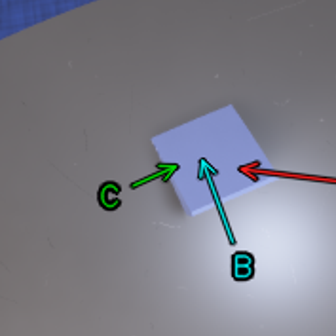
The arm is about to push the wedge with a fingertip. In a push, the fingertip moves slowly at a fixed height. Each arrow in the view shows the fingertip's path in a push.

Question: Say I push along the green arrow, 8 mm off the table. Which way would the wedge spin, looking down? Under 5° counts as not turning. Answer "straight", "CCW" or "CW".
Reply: CW

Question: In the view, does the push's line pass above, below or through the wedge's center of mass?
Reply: Above it
